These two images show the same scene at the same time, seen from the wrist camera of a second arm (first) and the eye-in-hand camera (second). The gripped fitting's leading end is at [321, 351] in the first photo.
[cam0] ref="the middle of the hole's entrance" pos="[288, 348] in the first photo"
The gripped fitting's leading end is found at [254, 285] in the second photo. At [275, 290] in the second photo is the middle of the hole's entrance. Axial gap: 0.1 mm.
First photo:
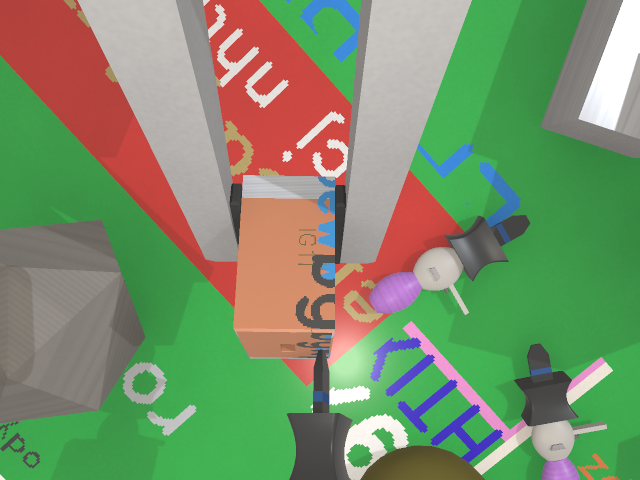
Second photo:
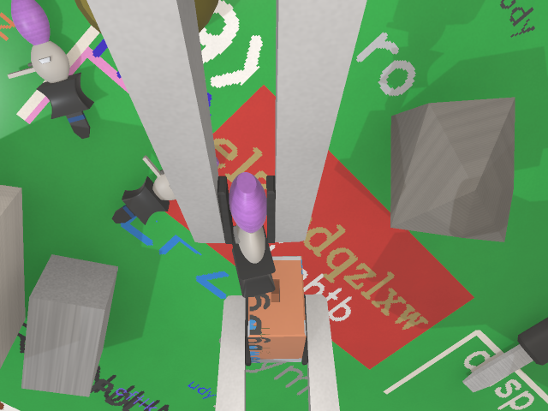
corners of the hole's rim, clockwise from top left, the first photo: [280, 344], [294, 344], [295, 352], [281, 351]
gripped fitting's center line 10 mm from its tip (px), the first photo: [321, 413]
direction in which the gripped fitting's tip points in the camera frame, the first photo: [0.01, -0.93, 0.37]
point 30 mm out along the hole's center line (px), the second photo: [276, 236]
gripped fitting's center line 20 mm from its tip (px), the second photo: [251, 251]
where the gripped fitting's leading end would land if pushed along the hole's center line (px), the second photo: [254, 285]
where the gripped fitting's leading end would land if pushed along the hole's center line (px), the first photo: [321, 350]
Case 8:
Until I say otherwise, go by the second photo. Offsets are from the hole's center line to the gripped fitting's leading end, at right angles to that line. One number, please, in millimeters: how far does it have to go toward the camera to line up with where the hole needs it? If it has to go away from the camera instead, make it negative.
+1 mm
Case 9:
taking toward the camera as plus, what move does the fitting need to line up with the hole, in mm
+1 mm
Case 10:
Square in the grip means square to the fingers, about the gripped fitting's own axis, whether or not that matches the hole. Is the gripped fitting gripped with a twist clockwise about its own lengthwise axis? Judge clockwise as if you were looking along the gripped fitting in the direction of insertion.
no
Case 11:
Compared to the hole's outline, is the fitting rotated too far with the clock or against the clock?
against
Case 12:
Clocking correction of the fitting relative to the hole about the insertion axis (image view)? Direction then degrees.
CW 13 deg
